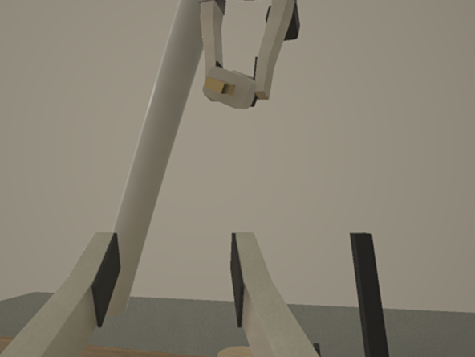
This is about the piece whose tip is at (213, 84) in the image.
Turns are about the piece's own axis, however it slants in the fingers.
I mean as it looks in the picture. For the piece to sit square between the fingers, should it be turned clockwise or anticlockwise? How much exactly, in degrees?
anticlockwise, 23°
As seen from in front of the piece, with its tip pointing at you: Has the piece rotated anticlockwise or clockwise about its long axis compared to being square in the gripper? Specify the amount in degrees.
clockwise, 23°
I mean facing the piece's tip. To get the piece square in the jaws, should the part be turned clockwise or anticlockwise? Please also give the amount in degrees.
anticlockwise, 23°
